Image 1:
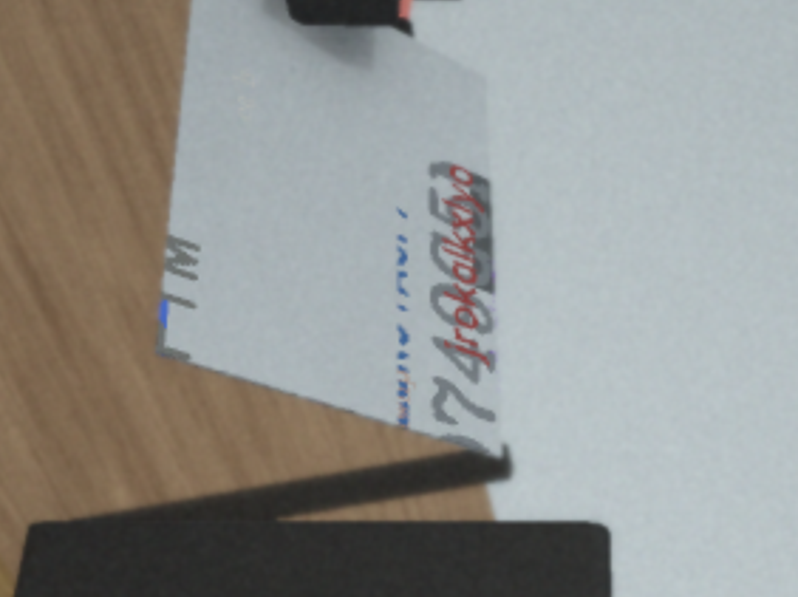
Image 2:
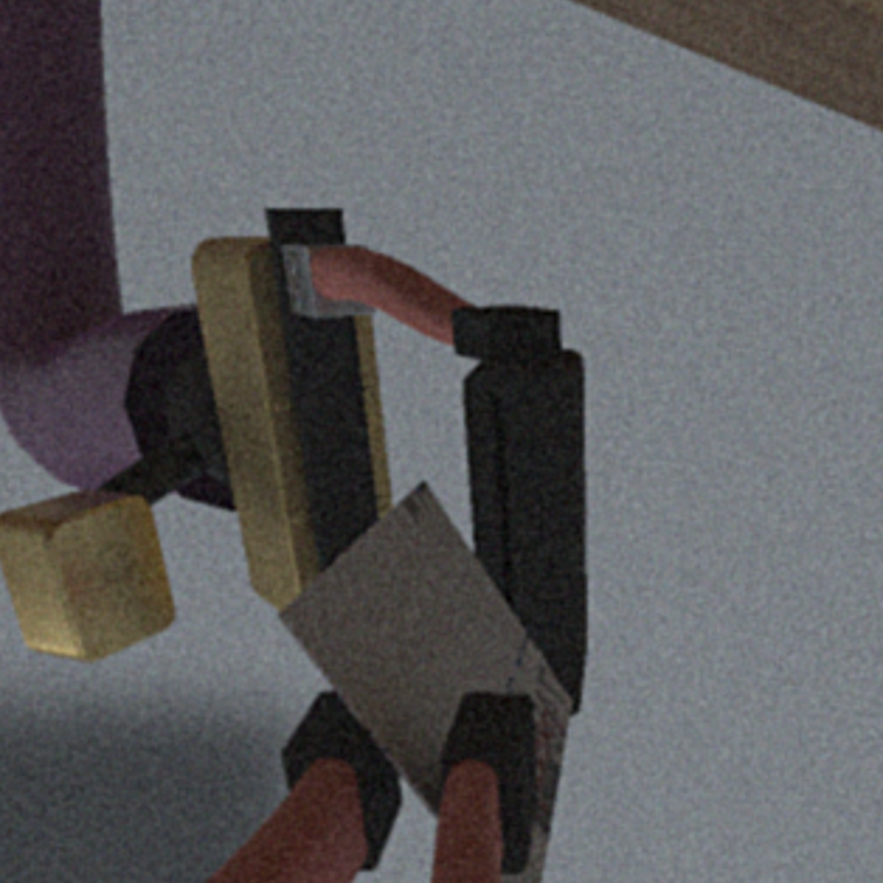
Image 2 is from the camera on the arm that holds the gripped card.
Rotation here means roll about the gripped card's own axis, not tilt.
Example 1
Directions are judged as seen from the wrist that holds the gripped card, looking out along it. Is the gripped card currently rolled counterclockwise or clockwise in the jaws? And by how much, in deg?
Counterclockwise, 31°

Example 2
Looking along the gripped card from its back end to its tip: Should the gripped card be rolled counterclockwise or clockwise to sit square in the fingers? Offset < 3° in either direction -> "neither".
Clockwise

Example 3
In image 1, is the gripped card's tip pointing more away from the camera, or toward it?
Toward

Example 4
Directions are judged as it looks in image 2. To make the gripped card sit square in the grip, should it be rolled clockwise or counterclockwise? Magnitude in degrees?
Clockwise, 31°

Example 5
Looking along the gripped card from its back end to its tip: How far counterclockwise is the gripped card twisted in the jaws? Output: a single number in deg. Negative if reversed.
+31
